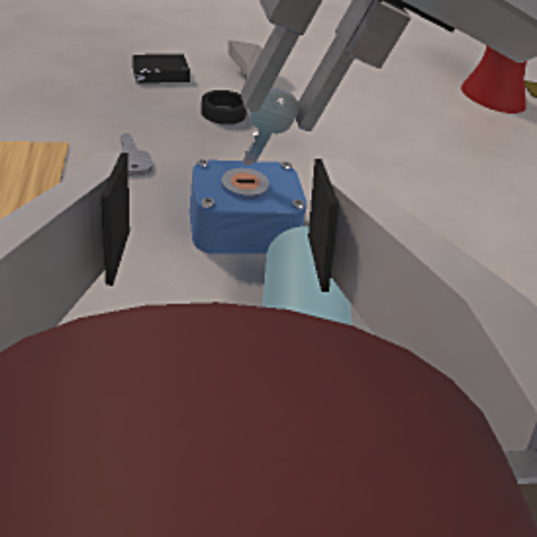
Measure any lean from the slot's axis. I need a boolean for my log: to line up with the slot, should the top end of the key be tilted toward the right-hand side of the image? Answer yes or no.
no
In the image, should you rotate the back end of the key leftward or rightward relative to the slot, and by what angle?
Leftward, 19.0°
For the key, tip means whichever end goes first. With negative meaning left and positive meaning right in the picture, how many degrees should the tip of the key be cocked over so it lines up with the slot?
19.0°
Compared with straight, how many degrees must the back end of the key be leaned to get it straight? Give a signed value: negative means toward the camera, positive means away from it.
-3.6°
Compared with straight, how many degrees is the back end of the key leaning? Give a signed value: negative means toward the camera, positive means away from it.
+3.6°
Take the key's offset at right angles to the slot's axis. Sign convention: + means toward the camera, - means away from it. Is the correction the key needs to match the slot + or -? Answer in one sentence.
The correction is +.
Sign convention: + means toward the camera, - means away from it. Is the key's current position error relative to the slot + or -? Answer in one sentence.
The error is -.
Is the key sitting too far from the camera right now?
Yes
